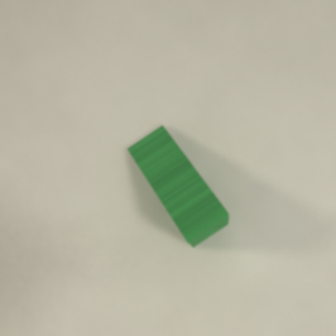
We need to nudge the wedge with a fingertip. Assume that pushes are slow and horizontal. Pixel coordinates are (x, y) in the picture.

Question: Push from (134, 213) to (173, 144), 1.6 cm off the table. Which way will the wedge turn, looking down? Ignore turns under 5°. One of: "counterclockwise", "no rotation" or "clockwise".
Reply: clockwise
